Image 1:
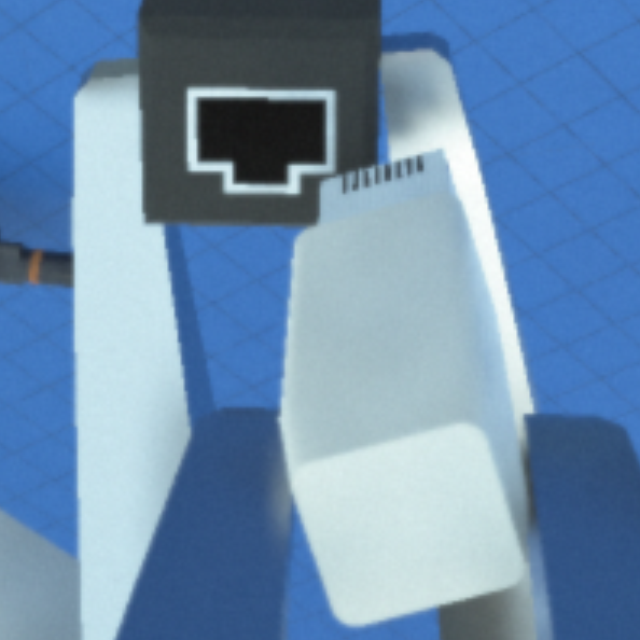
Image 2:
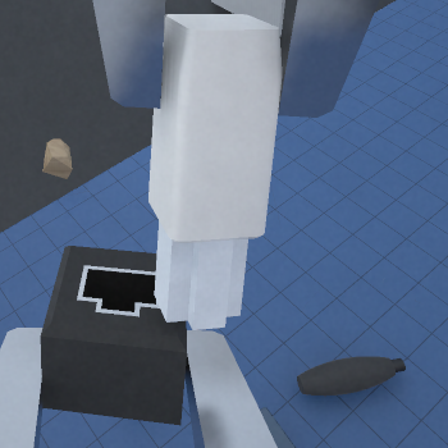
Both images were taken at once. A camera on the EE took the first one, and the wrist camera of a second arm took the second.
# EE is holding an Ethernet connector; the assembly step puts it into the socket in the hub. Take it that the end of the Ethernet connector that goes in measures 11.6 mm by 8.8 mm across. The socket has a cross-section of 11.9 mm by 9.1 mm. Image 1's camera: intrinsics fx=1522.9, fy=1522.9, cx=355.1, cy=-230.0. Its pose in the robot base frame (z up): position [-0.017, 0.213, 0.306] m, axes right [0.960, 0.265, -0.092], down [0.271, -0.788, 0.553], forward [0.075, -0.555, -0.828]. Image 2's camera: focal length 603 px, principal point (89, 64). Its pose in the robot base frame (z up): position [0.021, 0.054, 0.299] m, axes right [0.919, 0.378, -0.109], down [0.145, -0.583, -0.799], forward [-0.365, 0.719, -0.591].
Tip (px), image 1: (392, 195)
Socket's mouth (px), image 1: (261, 131)
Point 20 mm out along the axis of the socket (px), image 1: (243, 262)
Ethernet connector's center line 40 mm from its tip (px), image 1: (406, 476)
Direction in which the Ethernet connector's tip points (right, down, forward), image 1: [0.00, -0.19, 0.98]
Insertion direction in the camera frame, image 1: [0.01, -0.29, 0.96]
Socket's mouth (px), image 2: (120, 286)
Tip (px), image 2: (196, 306)
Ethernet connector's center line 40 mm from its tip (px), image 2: (217, 55)
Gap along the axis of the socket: 2.1 mm
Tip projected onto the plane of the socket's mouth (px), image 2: (195, 316)
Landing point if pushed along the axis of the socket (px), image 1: (392, 182)
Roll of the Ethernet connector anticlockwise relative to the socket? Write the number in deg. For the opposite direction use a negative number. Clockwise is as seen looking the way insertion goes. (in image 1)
17
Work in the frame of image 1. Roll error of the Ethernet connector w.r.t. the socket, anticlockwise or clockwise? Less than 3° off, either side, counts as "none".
Anticlockwise
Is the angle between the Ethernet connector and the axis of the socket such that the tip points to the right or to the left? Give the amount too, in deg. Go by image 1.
0°
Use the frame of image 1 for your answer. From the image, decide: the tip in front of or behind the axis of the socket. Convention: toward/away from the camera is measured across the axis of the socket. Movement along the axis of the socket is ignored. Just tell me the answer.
Behind
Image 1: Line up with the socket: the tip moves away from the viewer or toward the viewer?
Toward
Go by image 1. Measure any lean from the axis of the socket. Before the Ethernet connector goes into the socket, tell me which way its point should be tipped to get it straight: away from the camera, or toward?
Toward
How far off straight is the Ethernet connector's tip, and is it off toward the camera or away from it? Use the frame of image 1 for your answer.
6°, away from the camera
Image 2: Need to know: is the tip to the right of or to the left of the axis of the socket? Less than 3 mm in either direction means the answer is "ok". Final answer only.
Right
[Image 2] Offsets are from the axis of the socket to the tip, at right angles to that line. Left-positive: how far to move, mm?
12.2 mm
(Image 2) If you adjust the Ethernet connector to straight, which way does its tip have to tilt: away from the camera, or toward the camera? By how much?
Away from the camera, 6 degrees
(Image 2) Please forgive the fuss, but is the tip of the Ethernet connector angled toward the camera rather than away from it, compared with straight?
Yes
